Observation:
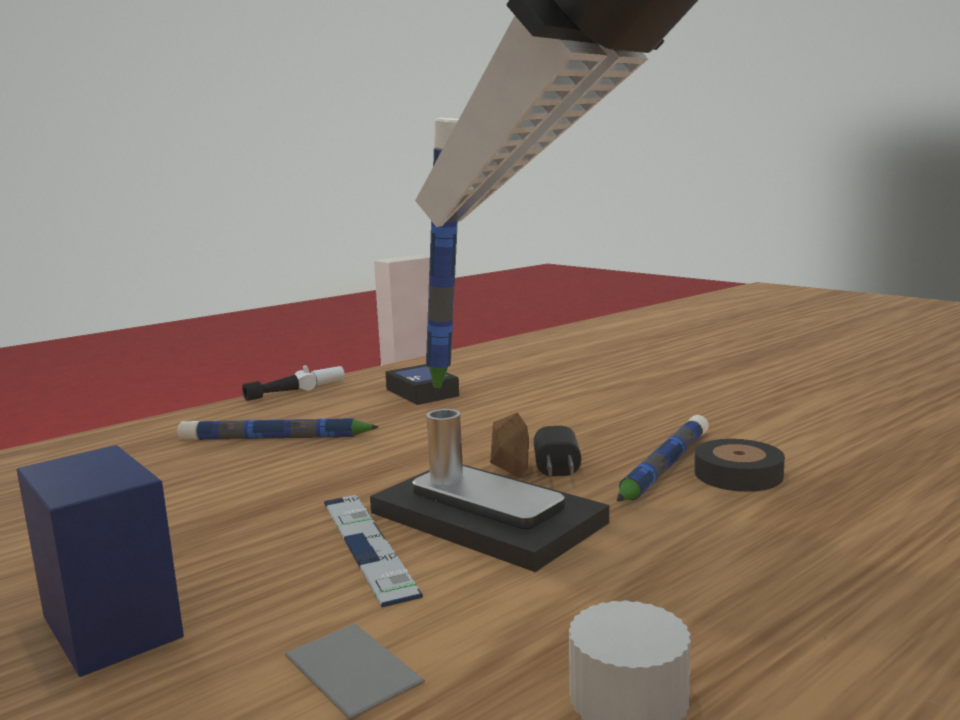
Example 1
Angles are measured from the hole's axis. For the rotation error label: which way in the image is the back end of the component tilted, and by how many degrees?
Right, 5.1°
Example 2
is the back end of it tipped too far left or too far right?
right
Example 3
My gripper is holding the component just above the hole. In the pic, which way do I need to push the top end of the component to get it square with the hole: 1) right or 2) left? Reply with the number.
2
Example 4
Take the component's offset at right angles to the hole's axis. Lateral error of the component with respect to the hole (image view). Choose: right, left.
Left
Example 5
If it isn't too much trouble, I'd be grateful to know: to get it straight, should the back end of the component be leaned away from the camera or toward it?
Away
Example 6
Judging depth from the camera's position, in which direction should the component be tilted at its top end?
Away from the camera's position
